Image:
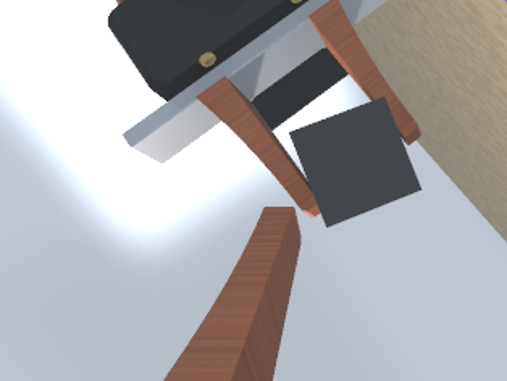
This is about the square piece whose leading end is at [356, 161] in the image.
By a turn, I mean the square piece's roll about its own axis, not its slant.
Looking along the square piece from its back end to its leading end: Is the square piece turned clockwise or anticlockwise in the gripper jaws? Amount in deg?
anticlockwise, 16°
